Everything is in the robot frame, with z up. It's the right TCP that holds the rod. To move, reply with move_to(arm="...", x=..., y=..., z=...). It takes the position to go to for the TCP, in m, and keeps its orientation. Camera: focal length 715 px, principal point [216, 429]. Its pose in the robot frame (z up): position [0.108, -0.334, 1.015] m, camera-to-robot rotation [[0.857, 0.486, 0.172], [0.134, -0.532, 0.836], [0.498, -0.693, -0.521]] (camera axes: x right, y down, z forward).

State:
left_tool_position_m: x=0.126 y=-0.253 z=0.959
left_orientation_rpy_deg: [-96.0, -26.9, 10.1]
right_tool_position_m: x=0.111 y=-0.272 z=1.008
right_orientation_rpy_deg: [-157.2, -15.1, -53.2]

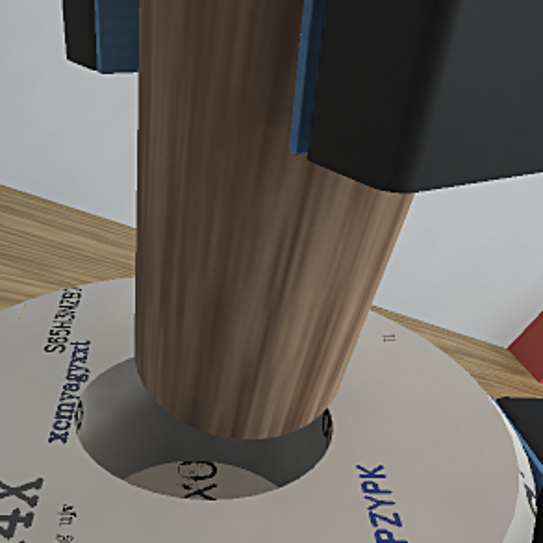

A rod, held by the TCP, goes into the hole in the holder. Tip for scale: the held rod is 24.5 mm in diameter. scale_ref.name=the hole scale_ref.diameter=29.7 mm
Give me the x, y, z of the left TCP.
x=0.126 y=-0.253 z=0.959
